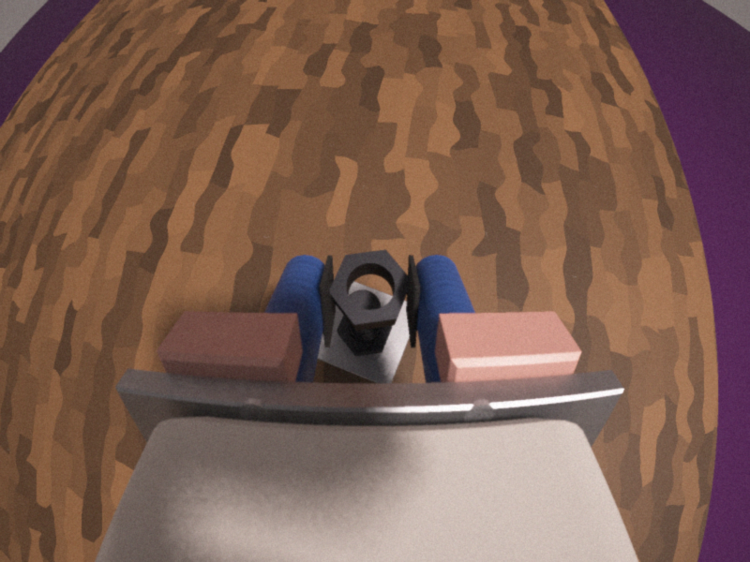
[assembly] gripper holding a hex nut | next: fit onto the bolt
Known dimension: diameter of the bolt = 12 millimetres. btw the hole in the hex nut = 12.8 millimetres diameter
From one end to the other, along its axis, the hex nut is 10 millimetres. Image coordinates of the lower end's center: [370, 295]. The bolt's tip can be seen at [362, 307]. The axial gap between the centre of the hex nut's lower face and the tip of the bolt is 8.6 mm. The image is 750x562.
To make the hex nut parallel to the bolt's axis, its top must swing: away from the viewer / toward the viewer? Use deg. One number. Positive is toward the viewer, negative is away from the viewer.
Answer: -2
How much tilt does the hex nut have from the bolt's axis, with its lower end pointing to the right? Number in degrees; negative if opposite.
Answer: 0
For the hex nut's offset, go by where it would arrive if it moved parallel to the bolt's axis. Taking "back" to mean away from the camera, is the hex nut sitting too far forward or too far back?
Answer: too far back
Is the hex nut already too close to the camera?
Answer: No
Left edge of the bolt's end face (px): [344, 308]
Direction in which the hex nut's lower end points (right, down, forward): [-0.01, 0.29, 0.96]
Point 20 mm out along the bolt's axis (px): [359, 287]
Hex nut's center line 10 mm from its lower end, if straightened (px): [370, 284]
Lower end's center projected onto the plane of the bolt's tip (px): [370, 303]
